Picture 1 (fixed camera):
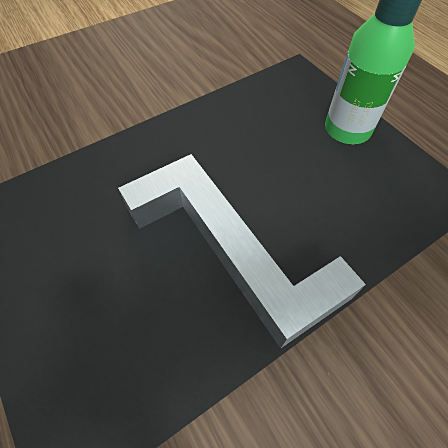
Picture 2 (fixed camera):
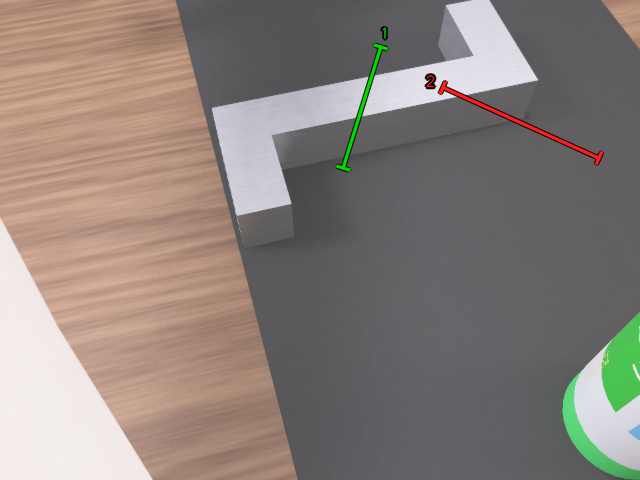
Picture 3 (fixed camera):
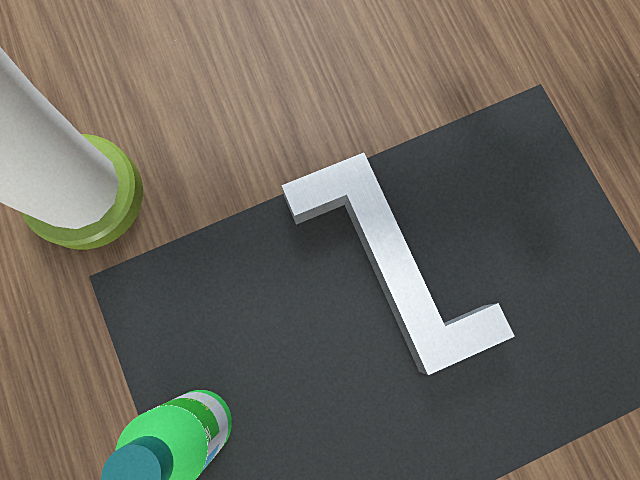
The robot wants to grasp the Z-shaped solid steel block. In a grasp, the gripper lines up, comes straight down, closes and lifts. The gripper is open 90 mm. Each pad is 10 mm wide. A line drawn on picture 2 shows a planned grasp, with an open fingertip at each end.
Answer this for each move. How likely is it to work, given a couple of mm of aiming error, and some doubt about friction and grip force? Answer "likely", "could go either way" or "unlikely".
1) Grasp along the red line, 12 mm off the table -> unlikely
